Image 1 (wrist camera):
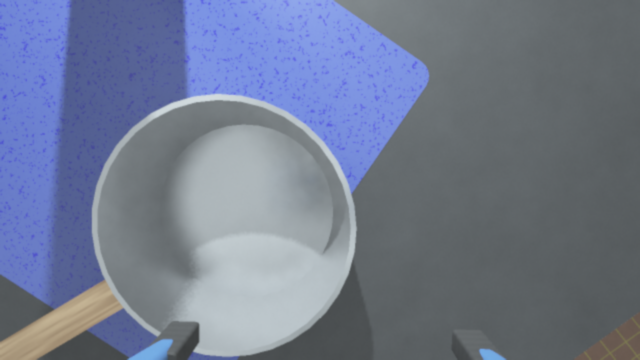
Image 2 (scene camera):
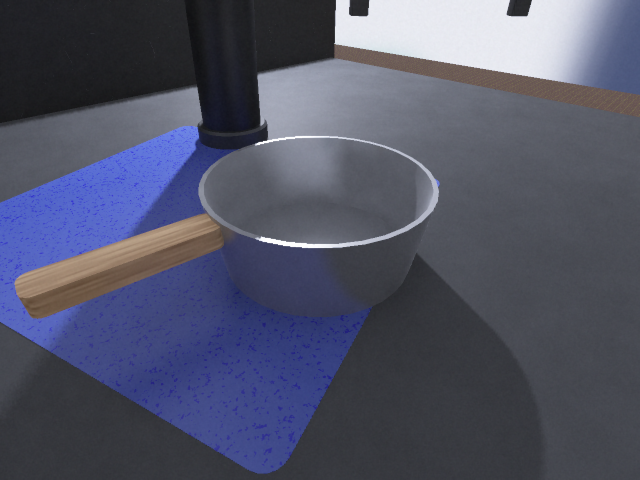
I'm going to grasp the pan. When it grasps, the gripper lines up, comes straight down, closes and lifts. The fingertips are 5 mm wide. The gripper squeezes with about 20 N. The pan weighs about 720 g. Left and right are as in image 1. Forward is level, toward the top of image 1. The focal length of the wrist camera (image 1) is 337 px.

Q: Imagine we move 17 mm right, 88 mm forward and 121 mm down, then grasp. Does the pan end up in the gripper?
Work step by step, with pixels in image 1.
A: Open fingertips: (291, 106) and (414, 108)
Their height above the table: 44 mm
Way in: a finger hits the pan at (273, 107).
Answer: No.

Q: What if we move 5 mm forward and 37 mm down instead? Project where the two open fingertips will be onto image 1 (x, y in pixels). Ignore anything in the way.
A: (232, 274) and (420, 279)

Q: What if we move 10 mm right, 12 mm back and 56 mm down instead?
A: (263, 296) and (429, 300)

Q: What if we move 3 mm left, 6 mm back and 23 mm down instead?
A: (214, 314) and (420, 320)

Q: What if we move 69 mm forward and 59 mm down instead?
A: (242, 129) and (411, 132)
